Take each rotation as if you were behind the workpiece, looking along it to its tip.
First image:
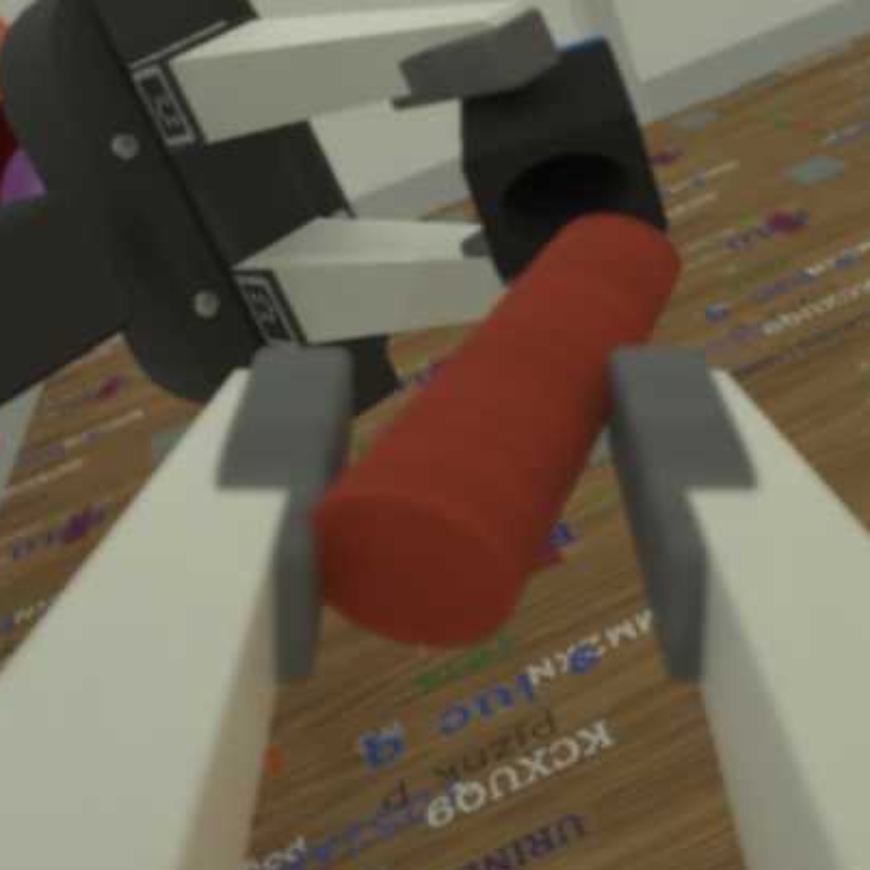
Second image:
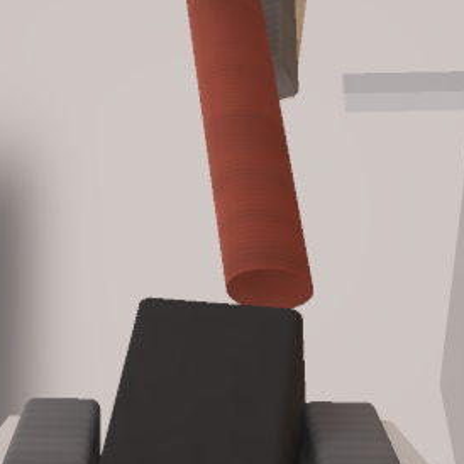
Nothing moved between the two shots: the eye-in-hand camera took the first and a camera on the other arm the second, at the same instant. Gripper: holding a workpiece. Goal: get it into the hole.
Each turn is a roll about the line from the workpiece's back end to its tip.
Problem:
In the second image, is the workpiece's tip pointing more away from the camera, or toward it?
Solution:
Toward

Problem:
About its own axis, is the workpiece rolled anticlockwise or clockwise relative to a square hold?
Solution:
Clockwise

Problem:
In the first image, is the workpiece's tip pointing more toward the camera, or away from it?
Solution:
Away
